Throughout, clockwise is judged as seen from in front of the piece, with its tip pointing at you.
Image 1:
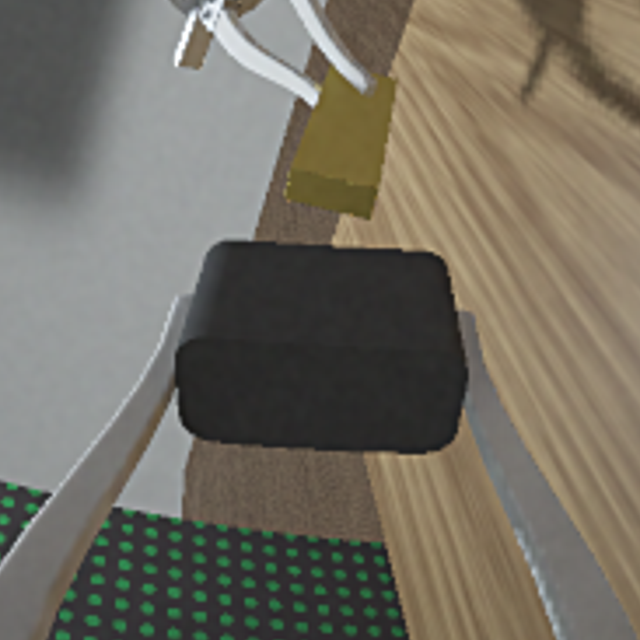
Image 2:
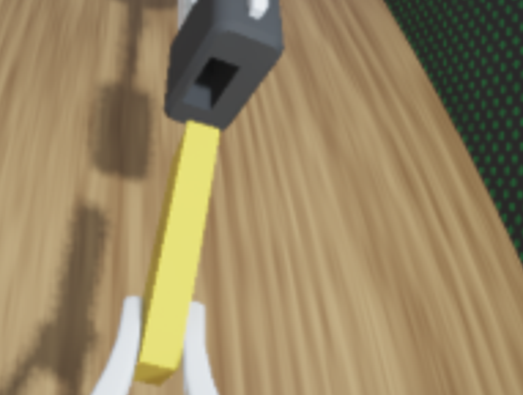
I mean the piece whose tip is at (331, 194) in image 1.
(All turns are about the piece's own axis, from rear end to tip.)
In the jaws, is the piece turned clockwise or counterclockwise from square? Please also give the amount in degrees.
11 deg counterclockwise
